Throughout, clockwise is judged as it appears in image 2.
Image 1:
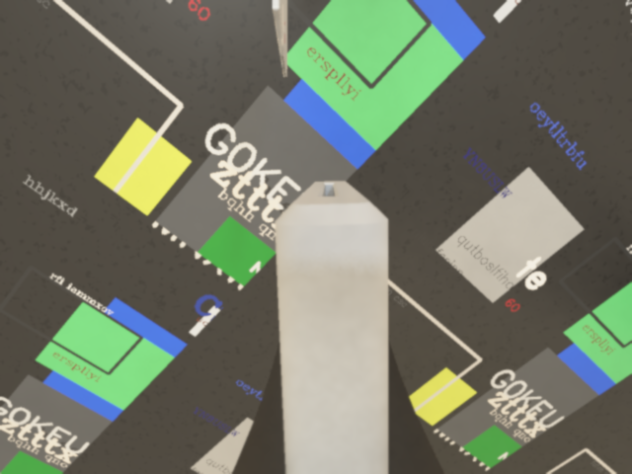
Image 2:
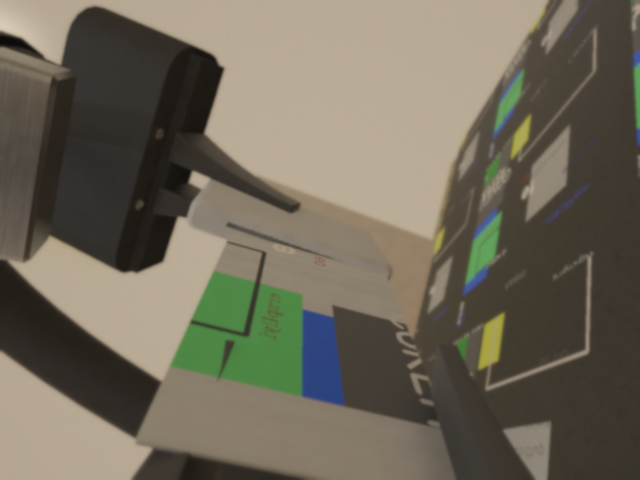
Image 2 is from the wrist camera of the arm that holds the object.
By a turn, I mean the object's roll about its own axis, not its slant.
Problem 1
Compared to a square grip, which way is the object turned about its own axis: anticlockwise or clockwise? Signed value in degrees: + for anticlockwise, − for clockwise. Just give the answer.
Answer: -18
